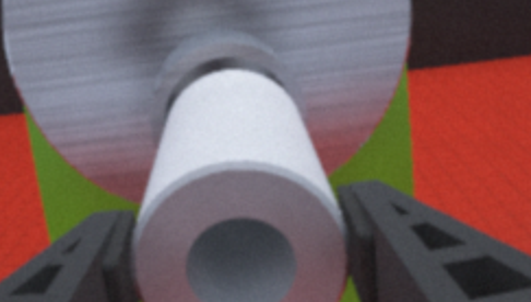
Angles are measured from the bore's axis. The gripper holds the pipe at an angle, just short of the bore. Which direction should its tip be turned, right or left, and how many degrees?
Left, 3.0 degrees

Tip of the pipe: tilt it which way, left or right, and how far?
3.0° to the left

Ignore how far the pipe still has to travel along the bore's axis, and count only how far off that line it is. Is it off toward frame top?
Yes

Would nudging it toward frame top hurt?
Yes

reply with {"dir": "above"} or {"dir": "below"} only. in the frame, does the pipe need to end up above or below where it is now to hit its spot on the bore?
{"dir": "below"}
